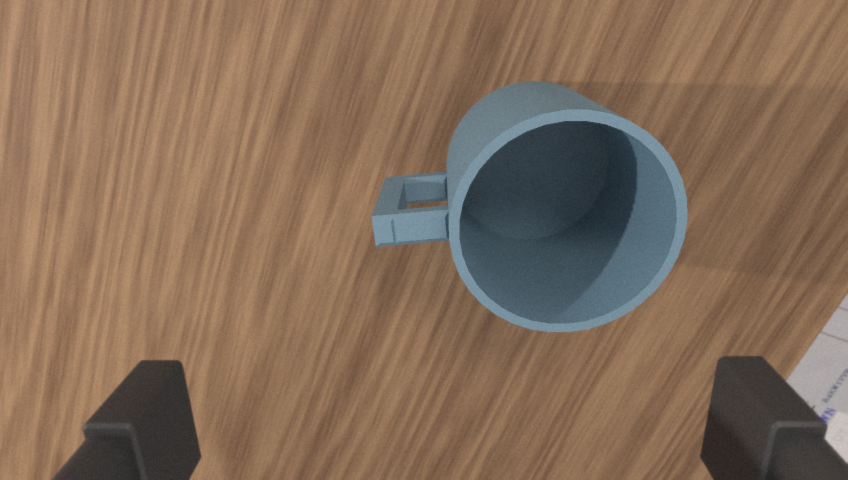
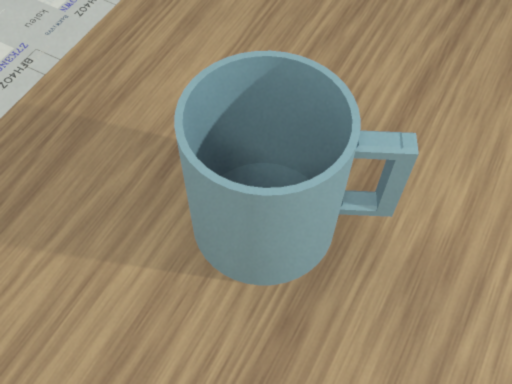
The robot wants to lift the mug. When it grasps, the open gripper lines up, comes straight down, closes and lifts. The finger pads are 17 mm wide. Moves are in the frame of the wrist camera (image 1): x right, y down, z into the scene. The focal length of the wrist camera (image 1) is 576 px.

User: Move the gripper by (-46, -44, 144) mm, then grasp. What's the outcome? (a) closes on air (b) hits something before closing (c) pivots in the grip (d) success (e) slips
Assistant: b

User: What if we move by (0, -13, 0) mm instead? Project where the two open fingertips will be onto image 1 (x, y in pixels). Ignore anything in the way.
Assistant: (192, 334) and (708, 330)
